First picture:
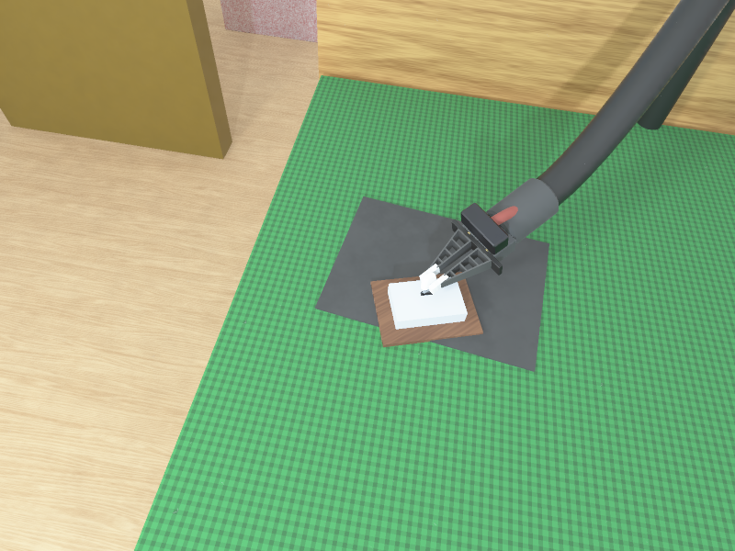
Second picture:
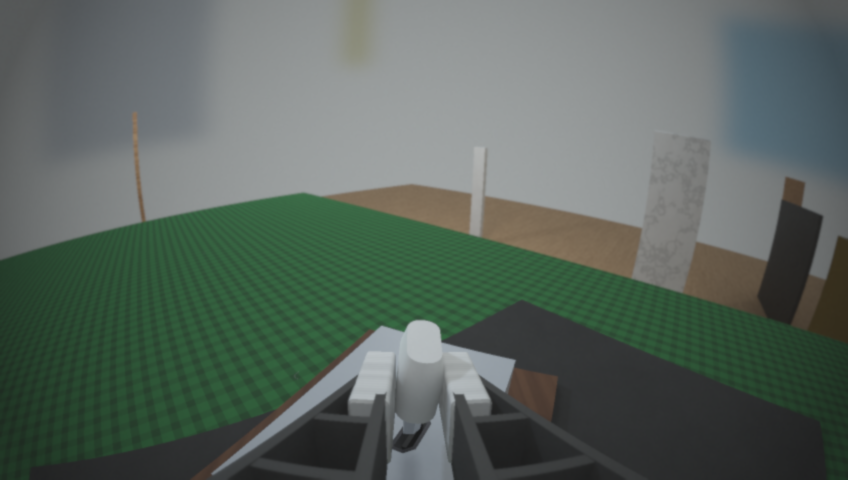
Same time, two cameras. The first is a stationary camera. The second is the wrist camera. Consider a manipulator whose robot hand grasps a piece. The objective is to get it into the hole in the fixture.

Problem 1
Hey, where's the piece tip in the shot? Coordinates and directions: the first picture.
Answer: (427, 290)
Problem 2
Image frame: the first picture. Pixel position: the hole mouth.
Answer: (426, 292)
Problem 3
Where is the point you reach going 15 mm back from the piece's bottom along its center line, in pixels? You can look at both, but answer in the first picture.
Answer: (428, 282)
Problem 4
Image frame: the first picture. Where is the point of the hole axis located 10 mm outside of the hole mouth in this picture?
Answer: (427, 288)
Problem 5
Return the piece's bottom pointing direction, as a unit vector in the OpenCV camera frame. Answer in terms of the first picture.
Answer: [-0.04, 0.68, 0.73]
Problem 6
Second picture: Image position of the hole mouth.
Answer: (412, 432)
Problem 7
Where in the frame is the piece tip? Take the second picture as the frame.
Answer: (411, 414)
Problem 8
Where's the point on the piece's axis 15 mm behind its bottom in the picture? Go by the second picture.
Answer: (417, 378)
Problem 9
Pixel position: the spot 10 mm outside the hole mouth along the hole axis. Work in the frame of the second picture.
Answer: (412, 409)
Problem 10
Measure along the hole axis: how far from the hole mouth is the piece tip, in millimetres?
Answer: 7 mm
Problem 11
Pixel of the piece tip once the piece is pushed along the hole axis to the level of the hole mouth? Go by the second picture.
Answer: (411, 430)
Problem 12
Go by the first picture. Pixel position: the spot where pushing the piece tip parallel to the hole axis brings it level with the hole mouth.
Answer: (426, 293)
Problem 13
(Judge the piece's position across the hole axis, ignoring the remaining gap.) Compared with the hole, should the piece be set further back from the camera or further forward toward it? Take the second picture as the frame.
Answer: Further forward
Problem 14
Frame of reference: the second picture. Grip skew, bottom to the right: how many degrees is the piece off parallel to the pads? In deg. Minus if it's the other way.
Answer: -6
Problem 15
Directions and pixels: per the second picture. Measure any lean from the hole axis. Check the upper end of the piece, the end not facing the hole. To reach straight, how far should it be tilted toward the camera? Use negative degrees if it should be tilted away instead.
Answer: -3°
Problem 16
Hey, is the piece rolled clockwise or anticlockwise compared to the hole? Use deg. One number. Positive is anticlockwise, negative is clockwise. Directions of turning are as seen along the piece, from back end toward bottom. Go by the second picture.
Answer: +26
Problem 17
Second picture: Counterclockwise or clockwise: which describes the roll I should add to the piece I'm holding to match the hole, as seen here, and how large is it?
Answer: Clockwise, 26°.
